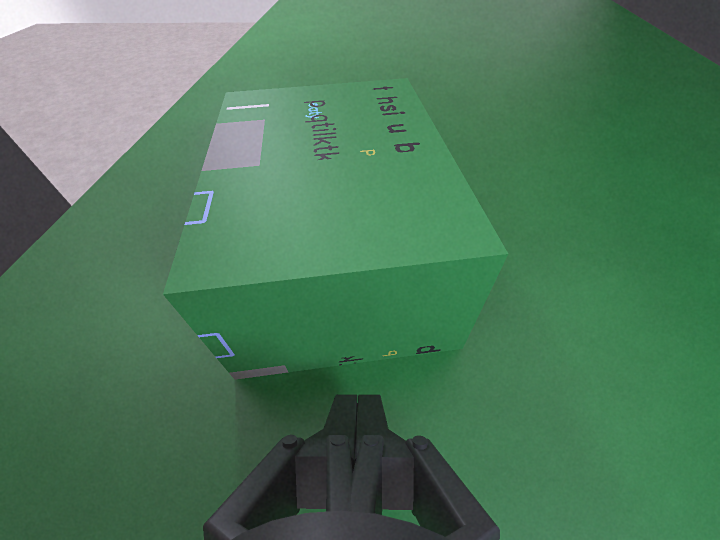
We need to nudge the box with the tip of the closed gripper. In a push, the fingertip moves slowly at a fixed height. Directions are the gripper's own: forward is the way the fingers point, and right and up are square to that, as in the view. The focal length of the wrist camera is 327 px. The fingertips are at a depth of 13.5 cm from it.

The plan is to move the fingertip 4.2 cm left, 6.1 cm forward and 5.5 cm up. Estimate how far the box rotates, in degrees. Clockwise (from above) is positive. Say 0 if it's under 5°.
17

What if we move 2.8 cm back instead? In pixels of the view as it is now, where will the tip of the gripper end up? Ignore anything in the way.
[355, 464]

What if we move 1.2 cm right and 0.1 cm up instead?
[387, 413]

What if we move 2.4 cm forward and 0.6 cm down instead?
[359, 397]

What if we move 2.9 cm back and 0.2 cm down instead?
[355, 471]

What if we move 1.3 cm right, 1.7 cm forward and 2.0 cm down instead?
[386, 432]

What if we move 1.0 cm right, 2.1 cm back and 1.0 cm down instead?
[385, 474]

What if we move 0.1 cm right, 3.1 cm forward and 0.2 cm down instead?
[361, 382]
